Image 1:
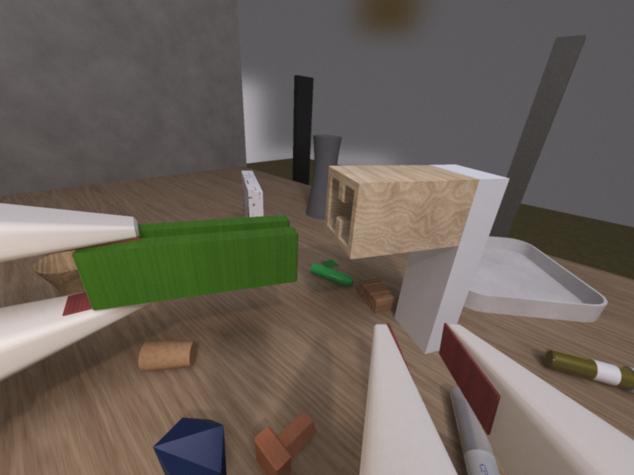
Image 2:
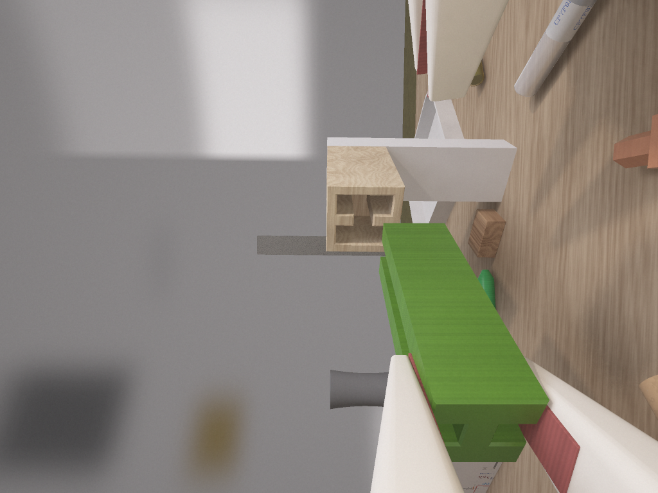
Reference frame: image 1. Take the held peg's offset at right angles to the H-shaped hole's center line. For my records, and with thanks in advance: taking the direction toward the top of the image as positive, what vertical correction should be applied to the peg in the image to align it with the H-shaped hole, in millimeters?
+19.1 mm
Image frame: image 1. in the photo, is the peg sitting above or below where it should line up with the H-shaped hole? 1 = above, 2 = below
2
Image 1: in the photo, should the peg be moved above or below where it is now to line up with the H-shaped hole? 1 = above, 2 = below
1
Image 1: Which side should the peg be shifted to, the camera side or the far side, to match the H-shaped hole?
The camera side, 9.2 mm.
